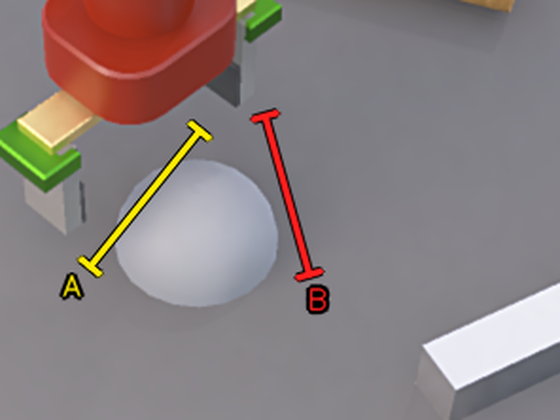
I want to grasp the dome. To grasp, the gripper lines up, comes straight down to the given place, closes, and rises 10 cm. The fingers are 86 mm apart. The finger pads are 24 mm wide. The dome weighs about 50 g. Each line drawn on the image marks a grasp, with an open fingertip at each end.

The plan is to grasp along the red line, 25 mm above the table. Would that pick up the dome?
No
